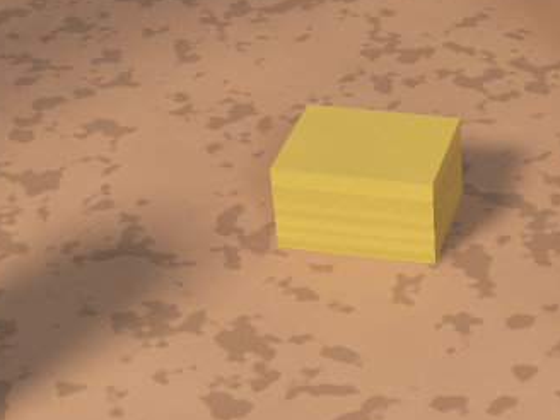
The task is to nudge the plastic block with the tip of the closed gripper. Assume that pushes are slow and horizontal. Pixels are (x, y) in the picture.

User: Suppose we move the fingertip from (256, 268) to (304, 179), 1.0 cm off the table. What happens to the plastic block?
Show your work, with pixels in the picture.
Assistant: In the picture, it goes mostly up.
The center of mass is at (369, 182). Projected to the push's height, it's at (370, 188).
The push's line passes left of the center of mass.
Pushing up, left of the center of mass, turns it clockwise.
Answer: It slides, and turns clockwise by about 50° (seen from above).
